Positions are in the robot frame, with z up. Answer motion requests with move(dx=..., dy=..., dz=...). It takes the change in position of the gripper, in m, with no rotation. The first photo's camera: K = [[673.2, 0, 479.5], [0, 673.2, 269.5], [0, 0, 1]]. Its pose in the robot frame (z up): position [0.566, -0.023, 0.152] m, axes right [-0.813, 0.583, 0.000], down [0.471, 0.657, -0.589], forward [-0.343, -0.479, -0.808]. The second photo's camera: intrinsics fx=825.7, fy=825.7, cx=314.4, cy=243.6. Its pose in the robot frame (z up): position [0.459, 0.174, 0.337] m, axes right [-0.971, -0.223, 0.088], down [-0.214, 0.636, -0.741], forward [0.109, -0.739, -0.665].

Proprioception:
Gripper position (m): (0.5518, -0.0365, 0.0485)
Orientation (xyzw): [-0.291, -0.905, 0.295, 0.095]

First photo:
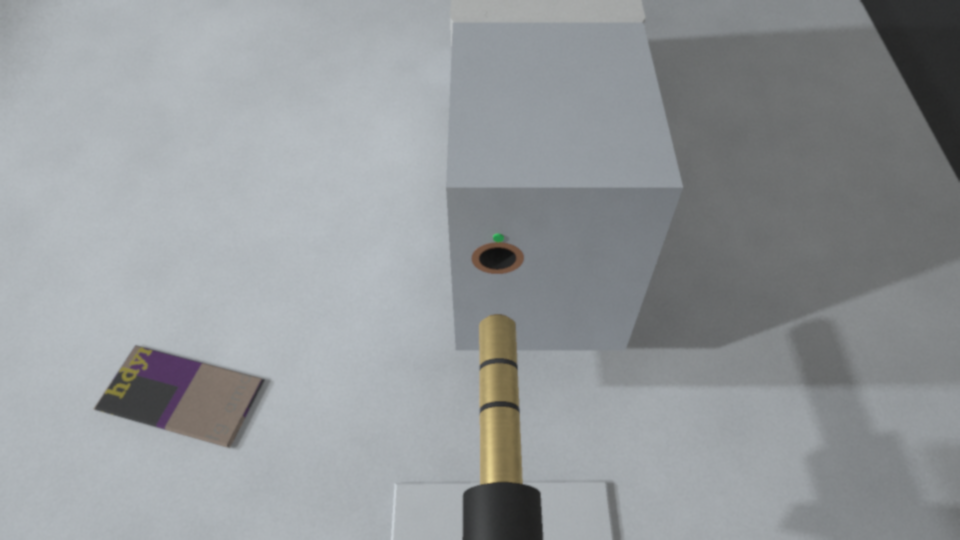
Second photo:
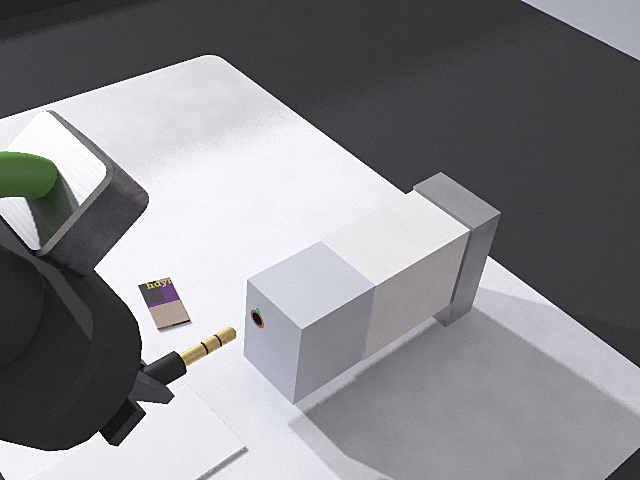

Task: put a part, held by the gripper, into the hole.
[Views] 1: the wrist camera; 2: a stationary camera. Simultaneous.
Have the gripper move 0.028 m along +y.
move(dx=0.0000, dy=0.0280, dz=0.0000)
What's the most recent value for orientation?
[-0.291, -0.905, 0.295, 0.095]
